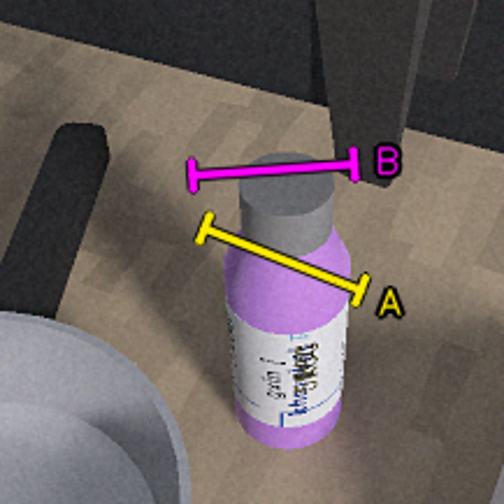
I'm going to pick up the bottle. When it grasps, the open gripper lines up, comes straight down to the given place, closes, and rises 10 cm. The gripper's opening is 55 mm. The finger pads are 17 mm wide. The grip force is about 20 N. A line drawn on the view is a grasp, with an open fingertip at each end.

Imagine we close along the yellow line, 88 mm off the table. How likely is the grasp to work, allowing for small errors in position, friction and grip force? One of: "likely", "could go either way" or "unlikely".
likely
